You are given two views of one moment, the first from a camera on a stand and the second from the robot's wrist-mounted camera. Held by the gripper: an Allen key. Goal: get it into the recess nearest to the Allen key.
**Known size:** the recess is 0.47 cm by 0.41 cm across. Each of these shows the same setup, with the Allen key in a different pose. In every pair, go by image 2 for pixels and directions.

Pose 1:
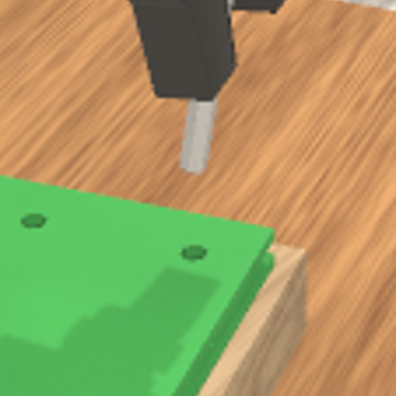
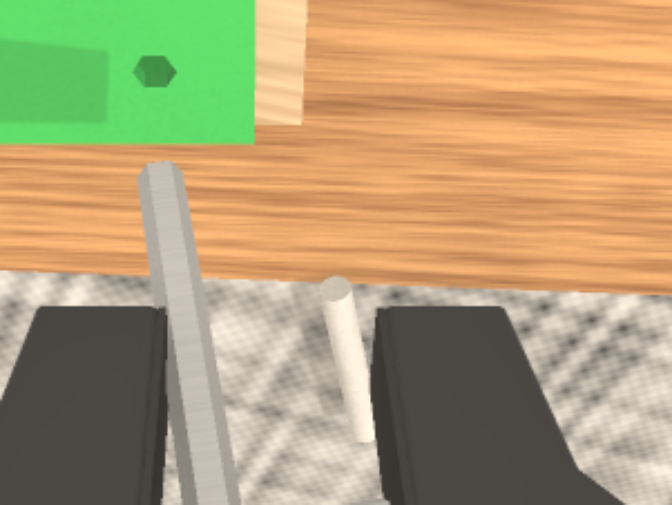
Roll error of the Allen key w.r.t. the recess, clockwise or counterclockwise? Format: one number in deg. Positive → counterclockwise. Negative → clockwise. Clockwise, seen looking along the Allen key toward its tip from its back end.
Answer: 0

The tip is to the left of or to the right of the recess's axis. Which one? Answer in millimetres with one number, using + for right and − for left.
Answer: 1.4

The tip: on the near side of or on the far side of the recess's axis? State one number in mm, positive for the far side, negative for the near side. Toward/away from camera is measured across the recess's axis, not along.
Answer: 0.0

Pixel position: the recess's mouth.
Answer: [154, 71]

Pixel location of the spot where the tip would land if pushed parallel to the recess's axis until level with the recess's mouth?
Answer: [168, 73]

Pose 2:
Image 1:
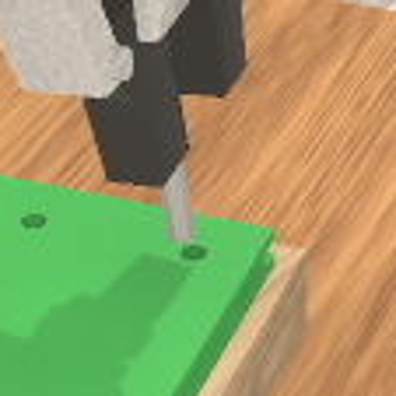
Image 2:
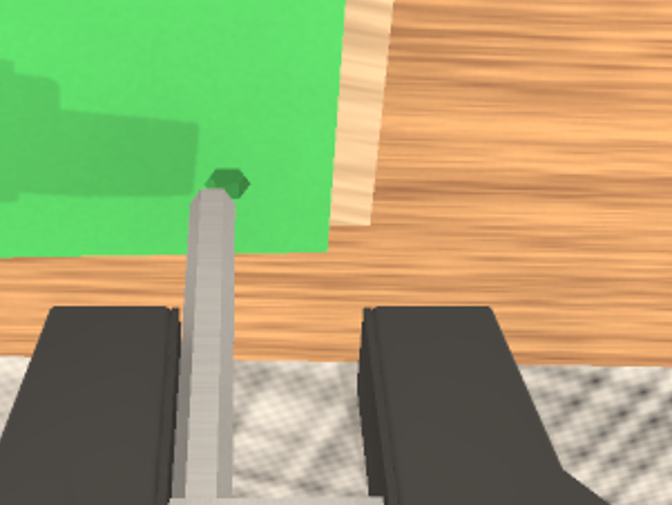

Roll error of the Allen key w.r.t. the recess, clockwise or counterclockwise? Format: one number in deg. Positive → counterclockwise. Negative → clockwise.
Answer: 0

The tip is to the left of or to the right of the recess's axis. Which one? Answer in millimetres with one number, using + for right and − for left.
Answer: -1.5

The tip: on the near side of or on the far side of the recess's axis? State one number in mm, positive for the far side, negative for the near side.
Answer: -1.2

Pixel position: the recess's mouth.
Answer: [227, 184]

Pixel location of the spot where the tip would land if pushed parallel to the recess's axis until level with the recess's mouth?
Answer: [212, 175]

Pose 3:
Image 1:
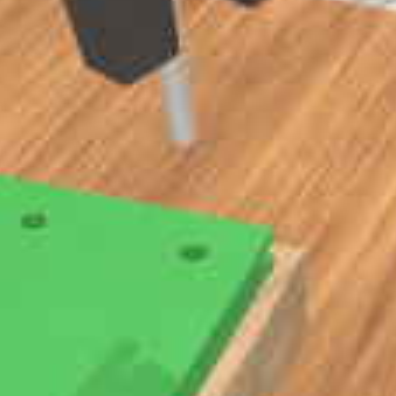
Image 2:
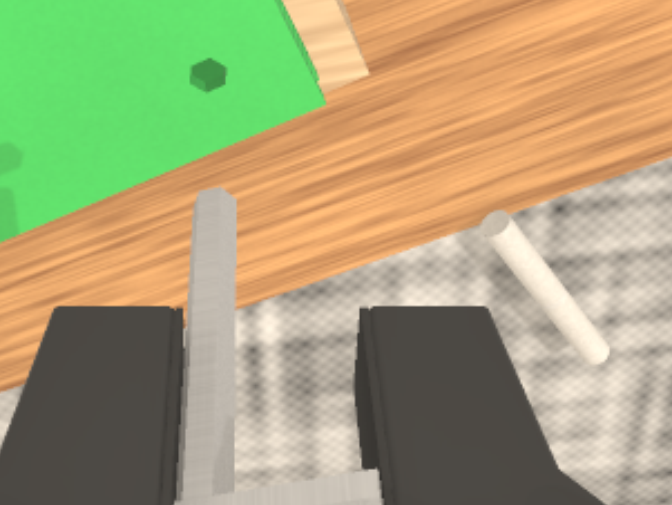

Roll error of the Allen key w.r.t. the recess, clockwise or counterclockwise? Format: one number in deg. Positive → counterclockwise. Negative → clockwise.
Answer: -10

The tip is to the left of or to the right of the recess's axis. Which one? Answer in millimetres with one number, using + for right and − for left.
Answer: -0.9

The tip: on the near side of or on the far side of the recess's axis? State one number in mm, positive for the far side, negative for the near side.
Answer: 0.5

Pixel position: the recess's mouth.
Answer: [208, 75]

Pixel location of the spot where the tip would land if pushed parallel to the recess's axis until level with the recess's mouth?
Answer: [200, 79]

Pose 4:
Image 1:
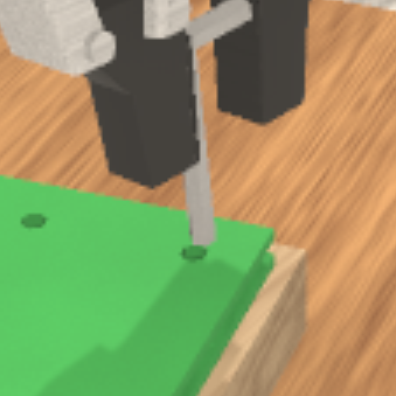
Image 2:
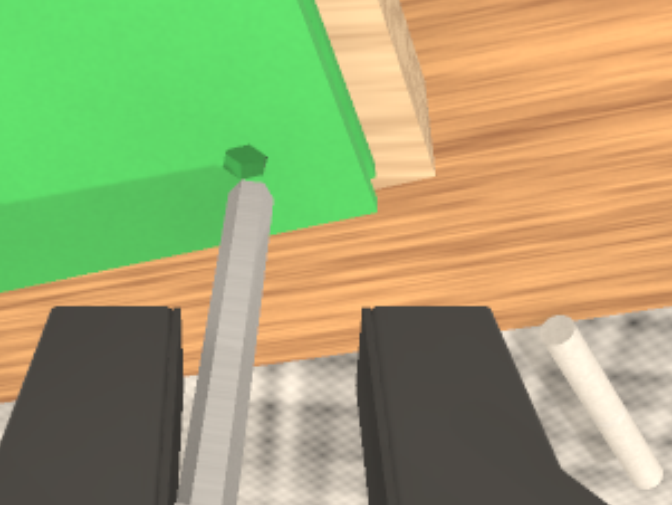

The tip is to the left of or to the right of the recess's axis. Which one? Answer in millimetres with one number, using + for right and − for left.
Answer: 0.9

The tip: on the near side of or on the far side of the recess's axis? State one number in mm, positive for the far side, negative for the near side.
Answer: 1.5

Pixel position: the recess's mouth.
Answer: [245, 162]

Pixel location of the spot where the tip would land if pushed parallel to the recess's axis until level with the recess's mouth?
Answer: [253, 174]

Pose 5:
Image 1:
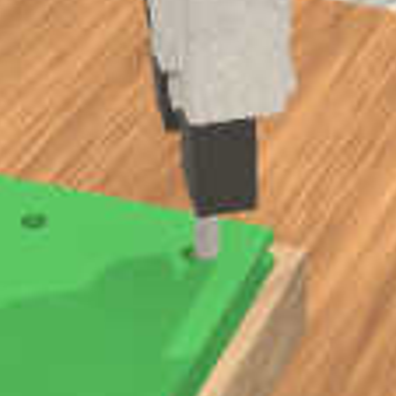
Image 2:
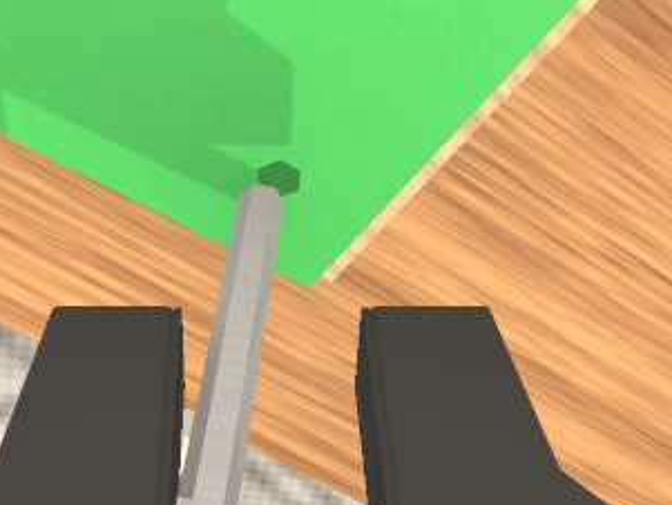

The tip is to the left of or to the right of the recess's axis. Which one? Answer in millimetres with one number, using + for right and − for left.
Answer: -1.6

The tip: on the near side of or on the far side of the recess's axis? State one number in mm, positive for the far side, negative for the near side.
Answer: 1.7

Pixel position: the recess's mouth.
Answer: [278, 179]

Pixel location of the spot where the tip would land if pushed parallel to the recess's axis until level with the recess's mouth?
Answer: [262, 193]
